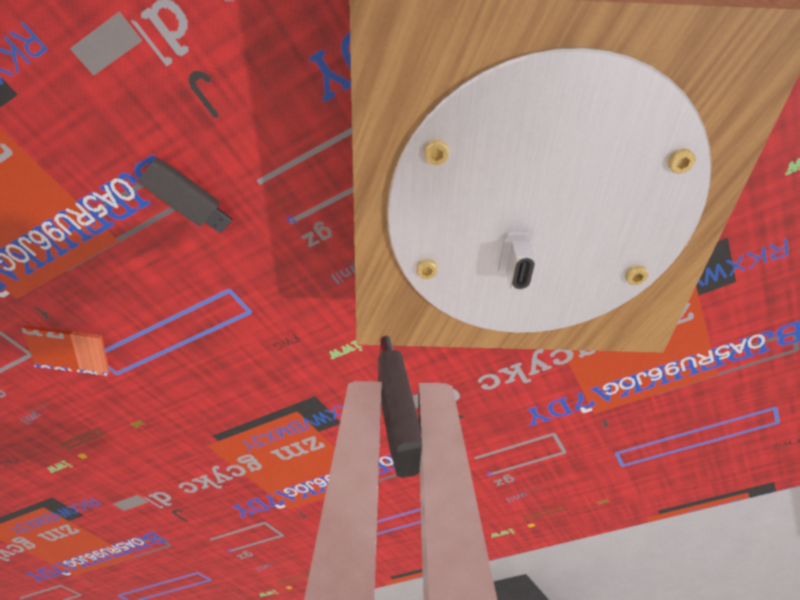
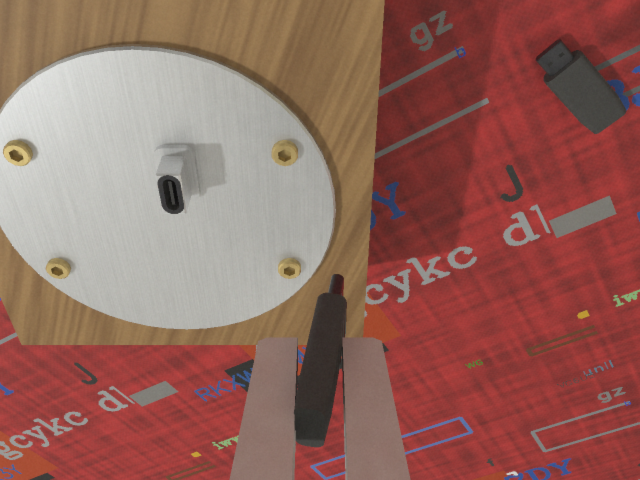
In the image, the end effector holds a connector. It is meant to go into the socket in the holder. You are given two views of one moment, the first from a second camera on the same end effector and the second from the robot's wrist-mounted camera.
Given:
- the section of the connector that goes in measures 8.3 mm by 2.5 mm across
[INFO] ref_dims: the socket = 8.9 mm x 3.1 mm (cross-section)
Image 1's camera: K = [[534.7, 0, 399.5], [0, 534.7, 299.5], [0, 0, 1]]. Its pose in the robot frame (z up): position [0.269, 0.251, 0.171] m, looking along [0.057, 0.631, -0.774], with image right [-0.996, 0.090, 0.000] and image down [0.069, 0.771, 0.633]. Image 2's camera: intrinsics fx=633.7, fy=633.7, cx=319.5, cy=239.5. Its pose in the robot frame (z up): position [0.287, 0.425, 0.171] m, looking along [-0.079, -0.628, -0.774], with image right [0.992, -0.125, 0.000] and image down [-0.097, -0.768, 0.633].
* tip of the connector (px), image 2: (337, 288)
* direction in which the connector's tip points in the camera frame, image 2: [0.16, -0.65, 0.74]
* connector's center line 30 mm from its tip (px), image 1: (407, 452)
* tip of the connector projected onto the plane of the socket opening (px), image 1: (387, 269)
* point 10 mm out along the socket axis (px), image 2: (162, 220)
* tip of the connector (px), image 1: (385, 348)
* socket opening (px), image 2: (171, 195)
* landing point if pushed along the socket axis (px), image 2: (334, 195)
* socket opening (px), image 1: (523, 273)

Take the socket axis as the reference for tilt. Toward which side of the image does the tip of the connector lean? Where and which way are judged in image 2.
Right

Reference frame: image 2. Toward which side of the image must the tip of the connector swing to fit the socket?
Left
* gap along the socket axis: 31.5 mm

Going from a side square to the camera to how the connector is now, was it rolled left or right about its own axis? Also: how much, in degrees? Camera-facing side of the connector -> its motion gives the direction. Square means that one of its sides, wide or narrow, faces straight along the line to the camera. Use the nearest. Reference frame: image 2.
left, 7°
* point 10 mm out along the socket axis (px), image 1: (529, 295)

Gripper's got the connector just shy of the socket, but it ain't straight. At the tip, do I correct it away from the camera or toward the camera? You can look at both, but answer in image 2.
Away

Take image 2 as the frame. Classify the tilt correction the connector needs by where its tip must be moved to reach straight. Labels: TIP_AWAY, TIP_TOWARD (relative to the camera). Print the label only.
TIP_AWAY
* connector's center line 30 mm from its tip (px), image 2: (311, 419)

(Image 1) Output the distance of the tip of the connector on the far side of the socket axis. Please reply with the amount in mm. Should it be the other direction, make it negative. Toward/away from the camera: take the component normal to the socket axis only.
-8.1

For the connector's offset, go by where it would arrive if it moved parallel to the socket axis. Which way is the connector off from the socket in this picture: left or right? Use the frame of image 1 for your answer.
left
